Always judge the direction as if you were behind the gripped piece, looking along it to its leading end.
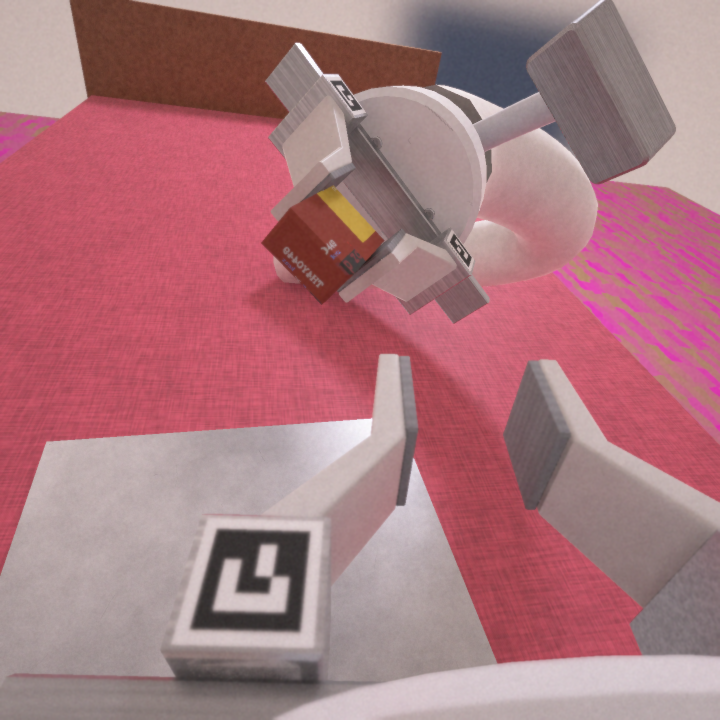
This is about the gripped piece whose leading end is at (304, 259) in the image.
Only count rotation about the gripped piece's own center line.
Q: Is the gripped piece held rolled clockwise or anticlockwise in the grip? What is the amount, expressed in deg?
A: clockwise, 5°
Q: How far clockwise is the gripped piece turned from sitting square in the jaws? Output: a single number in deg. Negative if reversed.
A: +5
